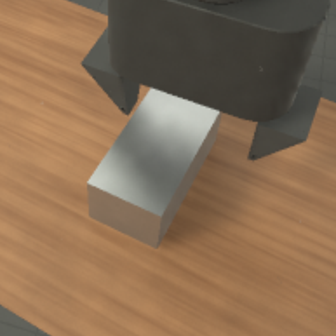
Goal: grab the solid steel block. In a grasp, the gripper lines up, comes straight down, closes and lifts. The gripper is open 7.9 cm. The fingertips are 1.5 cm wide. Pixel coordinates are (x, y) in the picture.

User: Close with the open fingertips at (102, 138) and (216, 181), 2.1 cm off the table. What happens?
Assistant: It's held firmly, and lifts cleanly.
